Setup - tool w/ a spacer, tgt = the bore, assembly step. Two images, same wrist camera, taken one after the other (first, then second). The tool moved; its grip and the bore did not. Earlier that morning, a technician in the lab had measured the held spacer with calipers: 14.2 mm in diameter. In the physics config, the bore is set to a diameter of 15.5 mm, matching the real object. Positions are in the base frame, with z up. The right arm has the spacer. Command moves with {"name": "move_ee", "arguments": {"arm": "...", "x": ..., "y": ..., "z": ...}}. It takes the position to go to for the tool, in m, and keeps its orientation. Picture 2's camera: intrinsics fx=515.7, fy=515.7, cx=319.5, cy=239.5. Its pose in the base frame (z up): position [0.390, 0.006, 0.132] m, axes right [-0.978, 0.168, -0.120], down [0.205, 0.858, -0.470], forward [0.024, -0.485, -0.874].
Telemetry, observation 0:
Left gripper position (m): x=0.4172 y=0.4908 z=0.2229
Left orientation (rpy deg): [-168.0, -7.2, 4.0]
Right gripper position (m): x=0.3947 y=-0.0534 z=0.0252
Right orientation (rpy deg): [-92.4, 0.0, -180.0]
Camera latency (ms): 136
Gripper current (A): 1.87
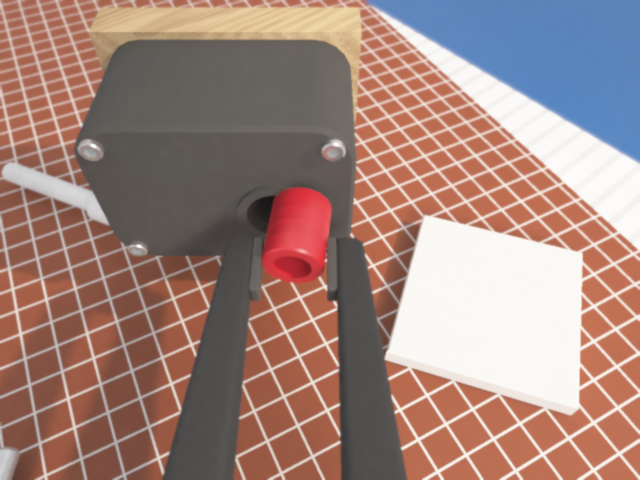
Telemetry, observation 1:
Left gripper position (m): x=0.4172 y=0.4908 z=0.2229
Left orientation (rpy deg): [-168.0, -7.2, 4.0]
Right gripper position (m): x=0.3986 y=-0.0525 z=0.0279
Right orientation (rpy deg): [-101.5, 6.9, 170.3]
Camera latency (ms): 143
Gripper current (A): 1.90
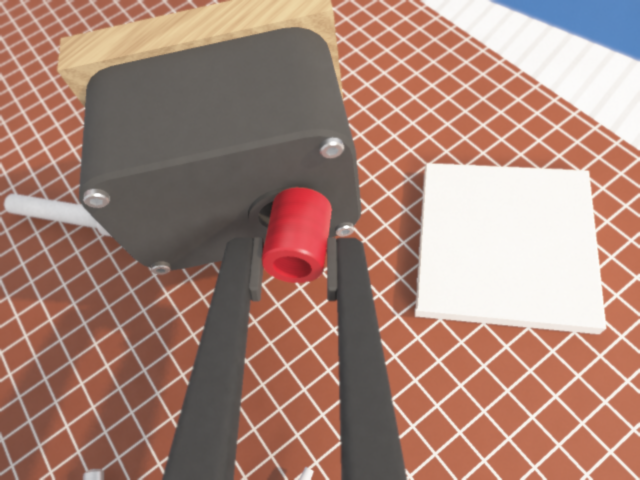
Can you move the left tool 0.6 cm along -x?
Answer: {"name": "move_ee", "arguments": {"arm": "left", "x": 0.4112, "y": 0.4908, "z": 0.2229}}
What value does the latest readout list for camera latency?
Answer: 143 ms
